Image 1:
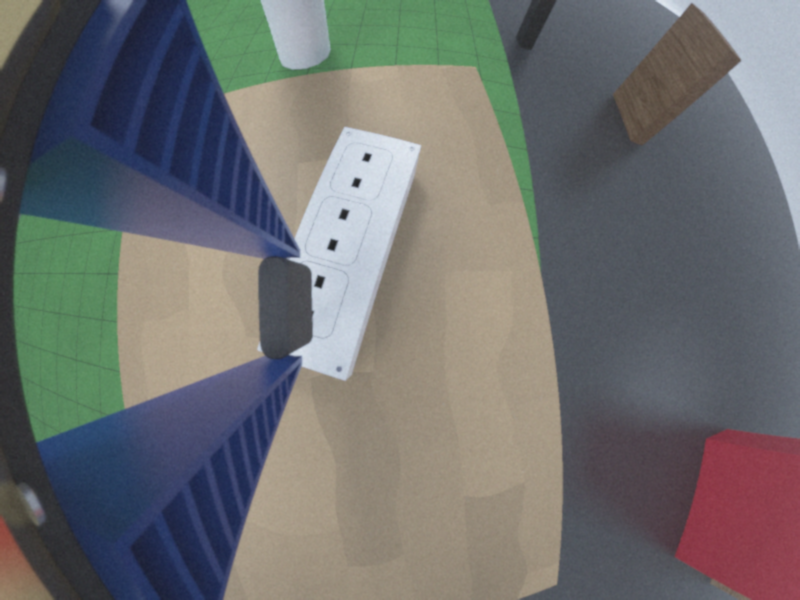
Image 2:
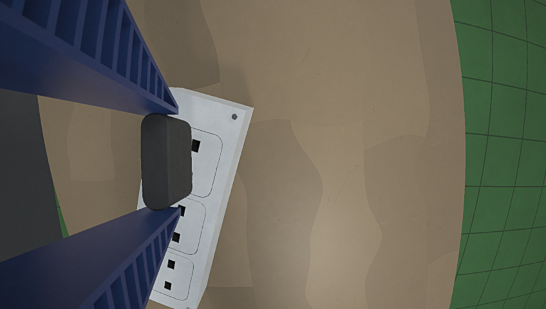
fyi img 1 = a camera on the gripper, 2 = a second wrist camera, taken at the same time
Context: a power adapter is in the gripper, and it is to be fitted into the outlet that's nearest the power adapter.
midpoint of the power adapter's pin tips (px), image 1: [309, 303]
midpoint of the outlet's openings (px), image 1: [314, 298]
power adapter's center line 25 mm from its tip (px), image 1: [296, 305]
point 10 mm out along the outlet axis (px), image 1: [310, 296]
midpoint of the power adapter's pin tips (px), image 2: [189, 157]
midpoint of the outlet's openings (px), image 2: [191, 161]
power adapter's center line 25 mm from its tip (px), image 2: [176, 159]
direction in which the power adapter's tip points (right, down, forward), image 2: [-0.01, -0.02, 1.00]
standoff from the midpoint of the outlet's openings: 6.6 mm
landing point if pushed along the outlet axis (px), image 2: [192, 155]
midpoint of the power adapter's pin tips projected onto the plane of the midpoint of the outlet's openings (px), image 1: [312, 305]
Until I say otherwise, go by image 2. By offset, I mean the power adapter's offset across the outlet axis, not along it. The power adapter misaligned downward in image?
No
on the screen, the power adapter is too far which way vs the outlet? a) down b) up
b
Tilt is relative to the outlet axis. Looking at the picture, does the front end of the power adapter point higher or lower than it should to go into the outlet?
lower
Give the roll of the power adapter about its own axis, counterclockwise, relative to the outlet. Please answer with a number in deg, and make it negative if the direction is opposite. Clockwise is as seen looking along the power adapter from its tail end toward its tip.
17
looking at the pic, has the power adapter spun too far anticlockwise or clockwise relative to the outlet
anticlockwise
